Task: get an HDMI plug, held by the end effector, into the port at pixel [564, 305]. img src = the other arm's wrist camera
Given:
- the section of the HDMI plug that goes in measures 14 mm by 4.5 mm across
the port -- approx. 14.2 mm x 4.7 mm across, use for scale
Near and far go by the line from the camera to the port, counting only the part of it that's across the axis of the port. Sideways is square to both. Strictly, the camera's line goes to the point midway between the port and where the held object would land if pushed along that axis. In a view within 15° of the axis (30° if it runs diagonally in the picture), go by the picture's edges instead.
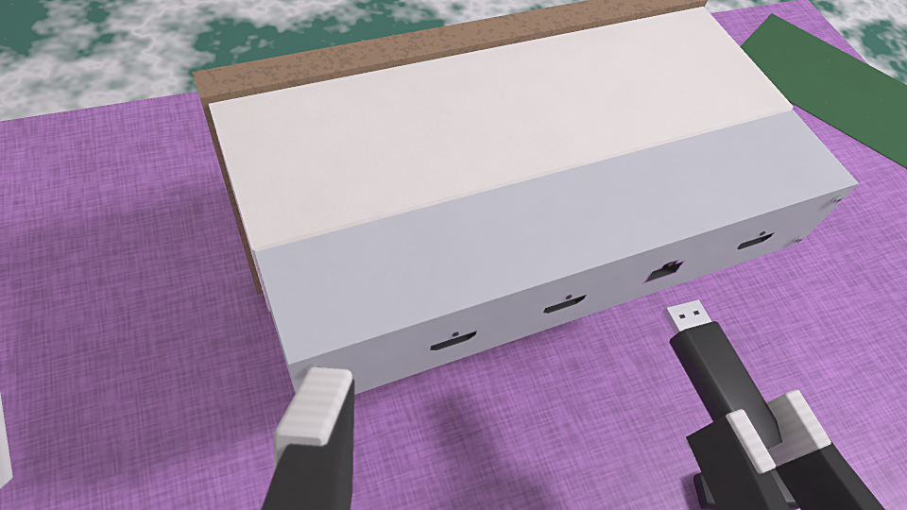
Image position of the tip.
(678, 306)
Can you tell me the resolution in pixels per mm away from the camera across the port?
1.2
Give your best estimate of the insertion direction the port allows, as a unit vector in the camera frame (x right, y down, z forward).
[-0.38, -0.80, 0.47]
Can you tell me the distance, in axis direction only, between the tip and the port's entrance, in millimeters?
8.9 mm
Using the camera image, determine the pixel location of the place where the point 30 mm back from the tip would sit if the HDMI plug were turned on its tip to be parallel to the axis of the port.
(731, 388)
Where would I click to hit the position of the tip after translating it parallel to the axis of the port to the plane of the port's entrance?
(664, 284)
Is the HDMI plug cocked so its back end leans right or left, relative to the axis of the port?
left
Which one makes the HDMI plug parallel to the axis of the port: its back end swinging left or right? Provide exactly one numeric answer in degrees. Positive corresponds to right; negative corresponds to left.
3
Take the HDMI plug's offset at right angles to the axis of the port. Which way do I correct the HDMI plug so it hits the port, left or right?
left
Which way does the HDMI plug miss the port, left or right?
right
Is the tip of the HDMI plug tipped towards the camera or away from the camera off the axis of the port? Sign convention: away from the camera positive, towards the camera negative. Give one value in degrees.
-2
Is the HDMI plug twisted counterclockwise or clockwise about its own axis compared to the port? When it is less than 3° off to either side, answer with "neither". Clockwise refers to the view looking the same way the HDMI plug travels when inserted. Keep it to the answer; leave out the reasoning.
clockwise
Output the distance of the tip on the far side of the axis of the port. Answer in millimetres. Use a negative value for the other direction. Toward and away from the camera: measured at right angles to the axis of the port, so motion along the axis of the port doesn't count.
30.0
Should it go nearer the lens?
Yes
